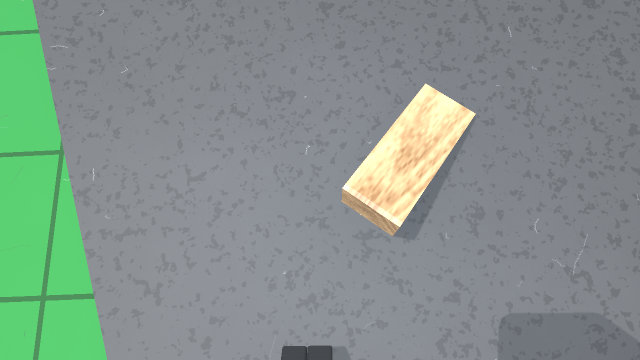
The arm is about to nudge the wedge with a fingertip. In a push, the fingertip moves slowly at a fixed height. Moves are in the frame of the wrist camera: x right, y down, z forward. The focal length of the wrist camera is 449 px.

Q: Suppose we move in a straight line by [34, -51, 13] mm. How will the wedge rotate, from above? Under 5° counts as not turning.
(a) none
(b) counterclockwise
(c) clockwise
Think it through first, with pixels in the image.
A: The push goes from [307, 352] to [401, 200].
In the image, it goes mostly up.
The center of mass is at [401, 167].
The push's line passes right of the center of mass.
Pushing up, right of the center of mass, turns it counterclockwise.
Answer: b
